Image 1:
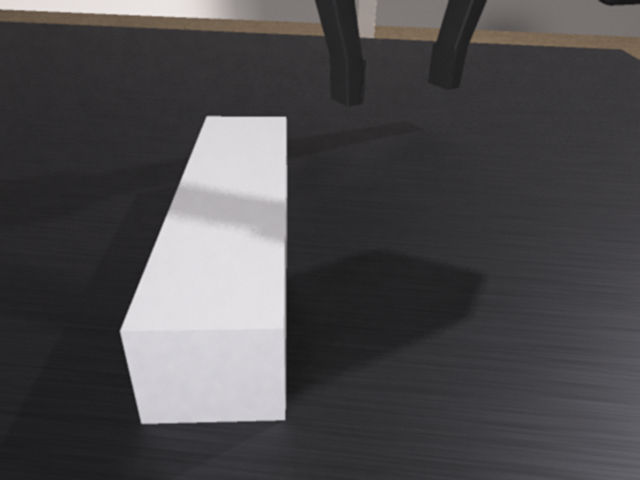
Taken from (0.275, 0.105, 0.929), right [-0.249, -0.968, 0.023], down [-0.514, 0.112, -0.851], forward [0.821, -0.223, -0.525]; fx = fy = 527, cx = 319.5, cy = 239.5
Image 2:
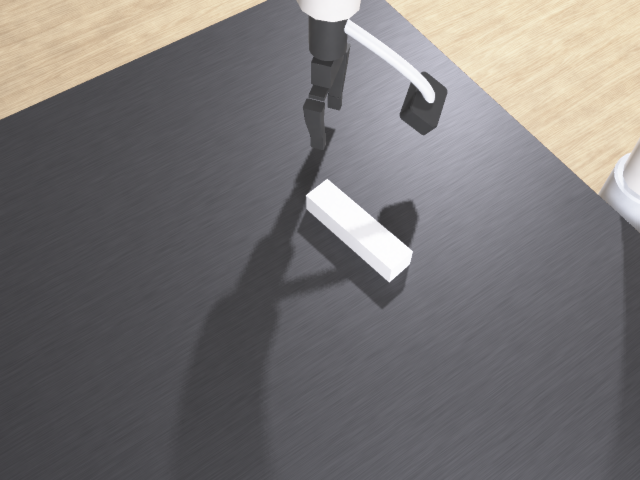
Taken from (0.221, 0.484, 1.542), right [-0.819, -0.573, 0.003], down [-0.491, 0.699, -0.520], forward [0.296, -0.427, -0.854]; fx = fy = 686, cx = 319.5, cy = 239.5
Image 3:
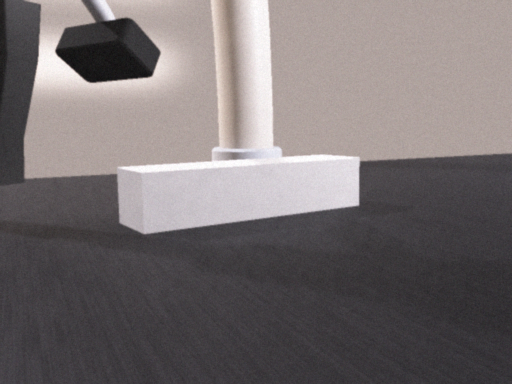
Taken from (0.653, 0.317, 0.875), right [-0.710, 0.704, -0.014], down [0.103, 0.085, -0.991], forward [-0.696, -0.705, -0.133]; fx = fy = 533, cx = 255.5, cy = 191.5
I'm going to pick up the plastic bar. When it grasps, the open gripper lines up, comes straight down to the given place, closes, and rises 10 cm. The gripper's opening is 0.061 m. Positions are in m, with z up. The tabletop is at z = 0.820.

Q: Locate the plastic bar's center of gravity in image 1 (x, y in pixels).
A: (235, 225)
